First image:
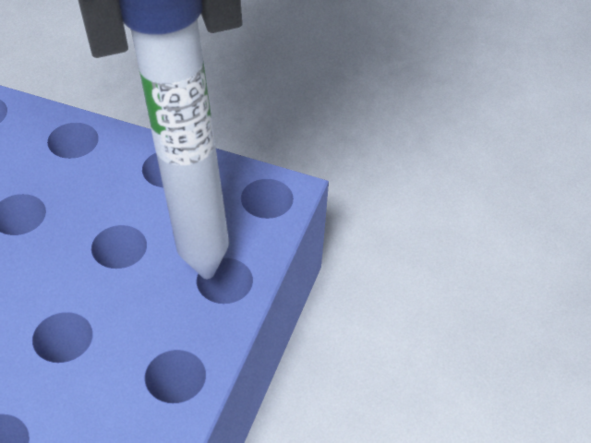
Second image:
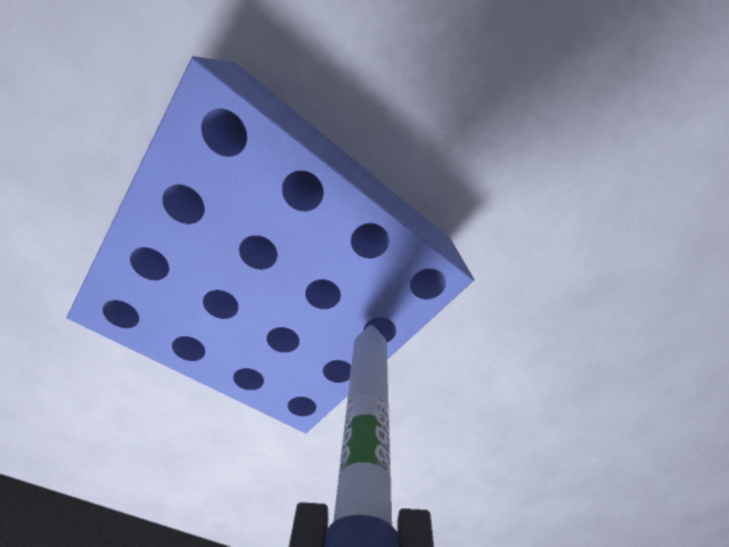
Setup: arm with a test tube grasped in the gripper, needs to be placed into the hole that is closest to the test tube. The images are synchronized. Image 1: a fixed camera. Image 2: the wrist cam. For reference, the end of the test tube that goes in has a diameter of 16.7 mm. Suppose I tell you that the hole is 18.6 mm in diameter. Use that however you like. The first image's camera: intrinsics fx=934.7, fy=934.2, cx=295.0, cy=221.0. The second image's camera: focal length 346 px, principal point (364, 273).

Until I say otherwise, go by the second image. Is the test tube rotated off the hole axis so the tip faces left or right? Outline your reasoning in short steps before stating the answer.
Tip at (371, 328)
50 mm back along its center line: (368, 396)
If it were straight, that would be at (374, 403)
The difference has a component of 5.8 px left
At about 2.41 px/mm, that's 5.8 / 2.41 = 2.4 mm
Its rear end leans asin(2.4 / 50) = 3° that way, so its tip points right
Answer: right
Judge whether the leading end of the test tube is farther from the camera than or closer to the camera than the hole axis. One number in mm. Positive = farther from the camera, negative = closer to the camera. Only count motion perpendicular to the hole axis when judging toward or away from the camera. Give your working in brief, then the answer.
The second image: tip at (371, 328), hole at (379, 331)
The first image: tip at (207, 274), hole at (224, 280)
Let g be the gap along the axis, d the offset away from the second image's camera, and s the offset to the right in the second image
s ≈ -4.7 mm
In the second image it looks -1.8 mm out along the axis: 0.62 g + 0.78 d + 0.02 s = -1.8
In the first image it looks 2.4 mm out along the axis: 0.59 g - 0.77 d + 0.24 s = 2.4
Solving: g = 1.5 mm, d = -3.4 mm
Answer: -3.4
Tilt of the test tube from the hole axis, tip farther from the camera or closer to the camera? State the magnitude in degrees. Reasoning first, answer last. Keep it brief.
If it were straight, the test tube would be seen about 38° from end-on
It's seen about 34° from end-on
Its rear end leans 38 - 34 = 4° closer to the camera, so its tip points farther from the camera
Answer: farther, 4 degrees
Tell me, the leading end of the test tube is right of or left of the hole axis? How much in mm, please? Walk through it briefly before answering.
Tip at (371, 328), hole at (379, 331)
Gap along the axis ≈ 1.5 mm
Pushed straight in, it lands at (371, 326)
Its miss has a component of 8.5 px left
Scale that way ≈ 1.82 px/mm
Offset = 8.5 / 1.82 = 4.7 mm
Answer: left, 4.7 mm
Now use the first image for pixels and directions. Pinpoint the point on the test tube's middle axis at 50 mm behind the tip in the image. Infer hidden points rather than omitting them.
(188, 163)
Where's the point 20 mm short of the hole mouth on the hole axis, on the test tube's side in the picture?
(223, 242)
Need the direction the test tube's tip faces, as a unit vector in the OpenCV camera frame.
[0.04, 0.68, 0.74]
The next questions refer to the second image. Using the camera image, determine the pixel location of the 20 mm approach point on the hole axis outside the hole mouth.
(381, 356)
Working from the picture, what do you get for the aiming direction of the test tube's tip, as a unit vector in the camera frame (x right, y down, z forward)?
[0.04, -0.42, 0.91]
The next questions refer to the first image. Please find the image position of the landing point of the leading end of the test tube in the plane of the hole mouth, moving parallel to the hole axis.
(207, 276)
